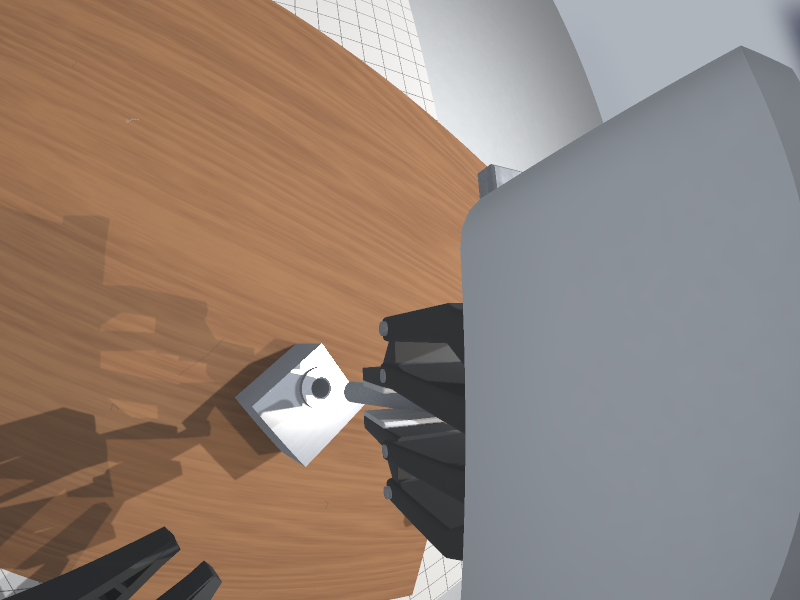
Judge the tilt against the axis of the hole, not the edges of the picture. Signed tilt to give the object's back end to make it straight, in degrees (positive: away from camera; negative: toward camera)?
-6°

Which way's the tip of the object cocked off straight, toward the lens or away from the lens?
Toward

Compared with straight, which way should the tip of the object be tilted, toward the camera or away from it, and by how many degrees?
Away from the camera, 6°

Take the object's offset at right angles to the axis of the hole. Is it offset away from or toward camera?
Away

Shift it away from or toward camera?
Toward

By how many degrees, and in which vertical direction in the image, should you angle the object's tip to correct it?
2° up

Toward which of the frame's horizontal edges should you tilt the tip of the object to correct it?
Toward the top edge

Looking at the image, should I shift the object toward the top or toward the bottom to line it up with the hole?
Shift it toward the bottom of the image.

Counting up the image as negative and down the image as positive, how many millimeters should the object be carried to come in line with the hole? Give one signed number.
+1 mm

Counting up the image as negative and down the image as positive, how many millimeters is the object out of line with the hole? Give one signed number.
-1 mm
